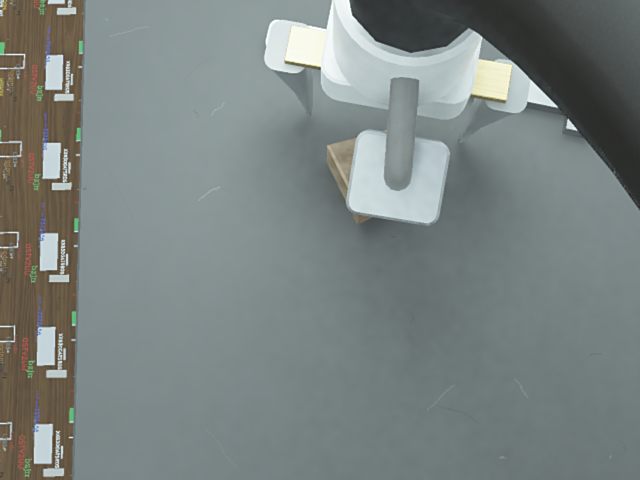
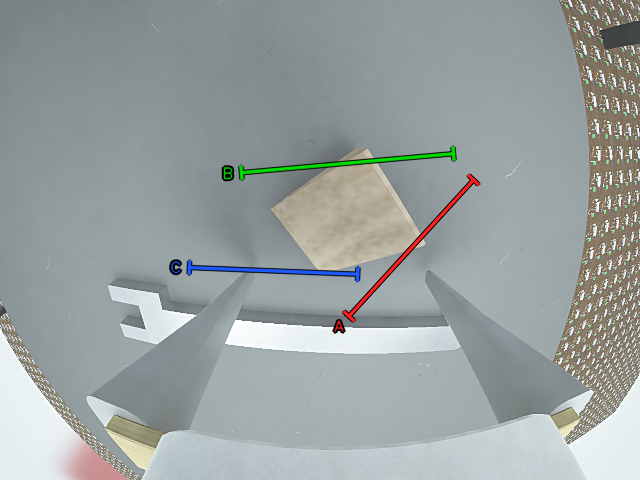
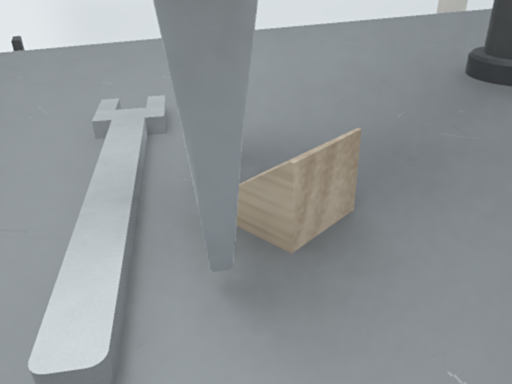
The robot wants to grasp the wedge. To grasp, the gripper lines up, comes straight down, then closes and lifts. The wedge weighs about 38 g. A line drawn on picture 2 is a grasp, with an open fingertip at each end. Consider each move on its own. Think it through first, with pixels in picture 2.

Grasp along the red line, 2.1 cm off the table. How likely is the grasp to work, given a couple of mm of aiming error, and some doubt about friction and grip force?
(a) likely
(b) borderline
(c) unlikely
Open fingertips: (348, 316) and (473, 179)
Way in: clear.
Between the pads: nothing. They close 0.4 cm to the side of it.
Answer: c

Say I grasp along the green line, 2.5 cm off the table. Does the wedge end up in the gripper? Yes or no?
Open fingertips: (241, 172) and (453, 153)
Way in: clear.
The fingers overlap it by 1.6 cm from their tips.
They meet a corner or a slope.
That's too steep for friction to hold.
Answer: No
